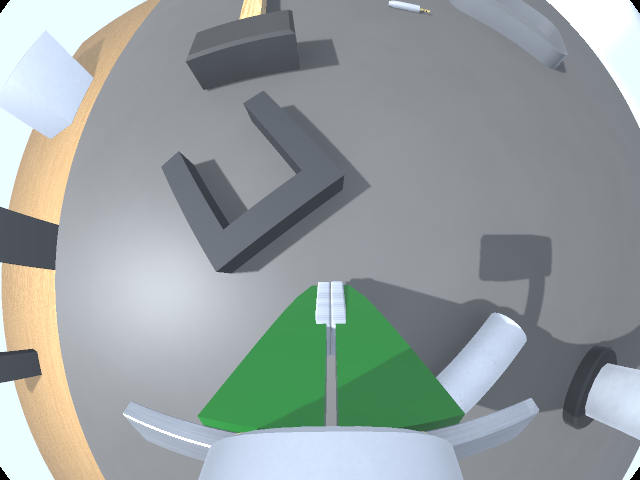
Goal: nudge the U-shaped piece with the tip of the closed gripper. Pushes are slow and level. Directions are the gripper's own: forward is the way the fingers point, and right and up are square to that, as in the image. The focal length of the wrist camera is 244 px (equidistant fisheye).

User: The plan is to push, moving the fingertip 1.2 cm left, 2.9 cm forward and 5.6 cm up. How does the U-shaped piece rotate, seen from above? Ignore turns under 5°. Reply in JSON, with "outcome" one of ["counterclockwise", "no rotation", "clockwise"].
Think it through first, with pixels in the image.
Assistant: The push goes from (330, 295) to (306, 178).
In the image, it goes mostly up.
The center of mass is at (251, 183). Projected to the push's height, it's at (247, 179).
The push's line passes right of the center of mass.
Pushing up, right of the center of mass, turns it counterclockwise.
Answer: {"outcome": "counterclockwise"}

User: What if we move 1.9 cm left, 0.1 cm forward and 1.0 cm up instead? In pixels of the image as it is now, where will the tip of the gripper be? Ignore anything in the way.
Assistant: (292, 277)

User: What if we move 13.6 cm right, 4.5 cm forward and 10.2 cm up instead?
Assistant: (509, 124)
